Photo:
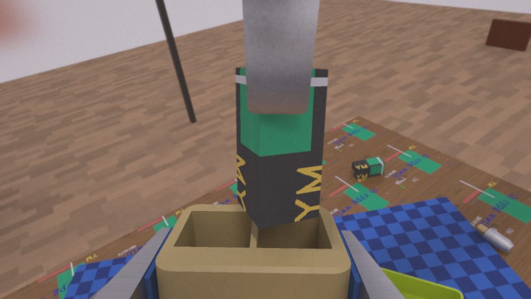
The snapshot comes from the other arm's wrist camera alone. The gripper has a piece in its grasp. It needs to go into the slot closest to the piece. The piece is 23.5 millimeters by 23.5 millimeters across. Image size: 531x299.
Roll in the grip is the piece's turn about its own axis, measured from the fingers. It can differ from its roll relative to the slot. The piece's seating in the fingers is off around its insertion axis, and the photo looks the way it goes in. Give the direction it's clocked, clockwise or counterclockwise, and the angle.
counterclockwise, 24°
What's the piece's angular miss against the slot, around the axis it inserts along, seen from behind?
24 degrees counterclockwise
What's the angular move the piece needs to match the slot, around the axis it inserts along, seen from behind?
24 degrees clockwise
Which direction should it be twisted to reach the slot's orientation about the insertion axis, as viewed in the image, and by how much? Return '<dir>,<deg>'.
clockwise,24
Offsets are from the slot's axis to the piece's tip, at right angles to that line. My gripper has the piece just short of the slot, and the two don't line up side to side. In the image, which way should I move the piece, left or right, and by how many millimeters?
Right, 6.3 mm
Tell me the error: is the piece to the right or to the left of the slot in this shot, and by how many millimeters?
To the left, 6.3 millimeters
